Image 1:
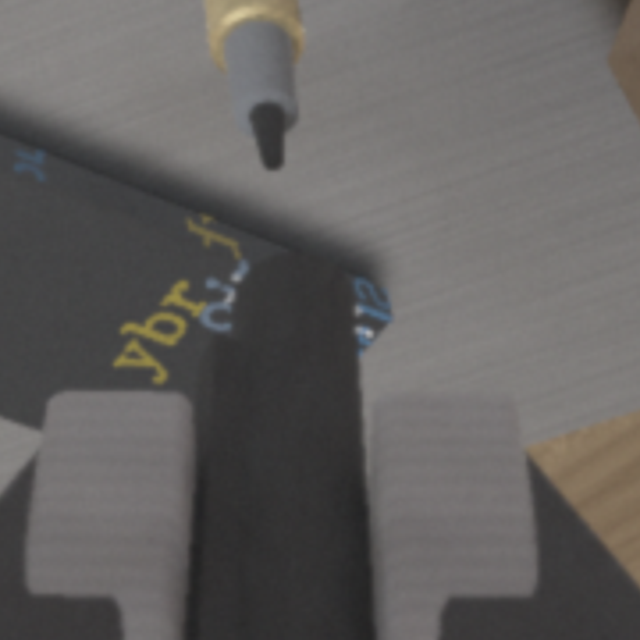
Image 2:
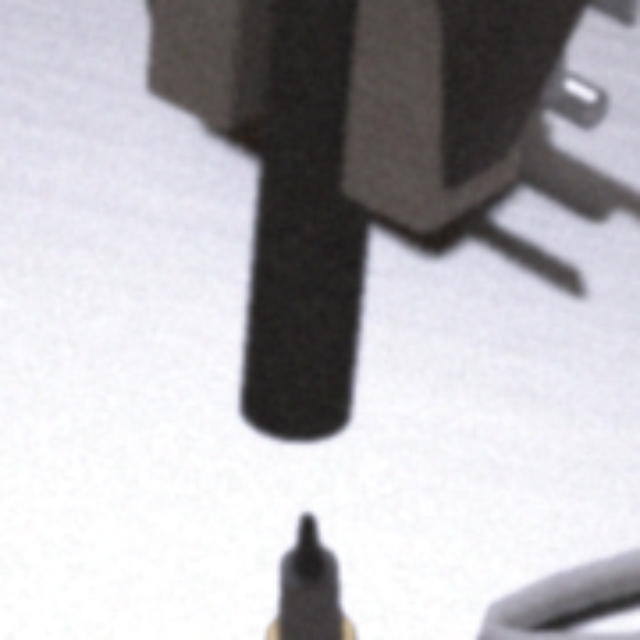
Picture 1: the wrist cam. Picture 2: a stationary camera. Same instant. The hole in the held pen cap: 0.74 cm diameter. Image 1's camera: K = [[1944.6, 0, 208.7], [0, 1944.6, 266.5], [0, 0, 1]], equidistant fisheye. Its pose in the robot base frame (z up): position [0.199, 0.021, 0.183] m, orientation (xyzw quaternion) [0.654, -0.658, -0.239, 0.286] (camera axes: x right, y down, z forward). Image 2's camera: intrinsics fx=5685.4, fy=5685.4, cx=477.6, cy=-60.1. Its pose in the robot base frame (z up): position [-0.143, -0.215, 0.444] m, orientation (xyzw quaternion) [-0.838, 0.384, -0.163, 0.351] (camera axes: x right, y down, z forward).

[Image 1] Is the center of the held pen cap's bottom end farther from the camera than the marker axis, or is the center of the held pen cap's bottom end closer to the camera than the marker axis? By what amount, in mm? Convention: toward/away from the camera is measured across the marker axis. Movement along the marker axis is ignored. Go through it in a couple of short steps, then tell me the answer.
Image 1: leading end at (293, 305), marker at (273, 162)
Image 2: leading end at (295, 413), marker at (307, 518)
Let g be the gap along the axis, d the offset away from image 1's camera, and s the offset to the right in image 1
s ≈ 0.1 mm
In image 1 it looks 11.5 mm out along the axis: 0.65 g + 0.76 d = 11.5
In image 2 it looks 9.0 mm out along the axis: 0.64 g - 0.63 d - 0.44 s = 9.0
Solving: g = 15.8 mm, d = 1.7 mm
Answer: 1.7 mm farther
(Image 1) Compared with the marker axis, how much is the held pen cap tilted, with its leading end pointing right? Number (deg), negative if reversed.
4
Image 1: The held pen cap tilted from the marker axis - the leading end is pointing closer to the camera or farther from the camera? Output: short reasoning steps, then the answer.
If it were straight, the held pen cap would be seen about 45° from end-on
It's seen about 30° from end-on
Its rear end leans 45 - 30 = 15° closer to the camera, so its leading end points farther from the camera
Answer: farther
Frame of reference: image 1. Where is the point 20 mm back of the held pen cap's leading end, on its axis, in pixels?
(295, 445)
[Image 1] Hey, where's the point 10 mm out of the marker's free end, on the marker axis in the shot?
(284, 242)
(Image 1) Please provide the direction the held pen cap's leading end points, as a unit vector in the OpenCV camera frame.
[0.03, -0.48, 0.88]
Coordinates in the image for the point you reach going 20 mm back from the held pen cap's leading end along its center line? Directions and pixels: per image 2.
(313, 217)
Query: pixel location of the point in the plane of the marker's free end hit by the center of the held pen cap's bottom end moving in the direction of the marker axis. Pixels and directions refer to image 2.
(298, 531)
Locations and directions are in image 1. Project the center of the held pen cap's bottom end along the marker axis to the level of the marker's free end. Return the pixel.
(276, 176)
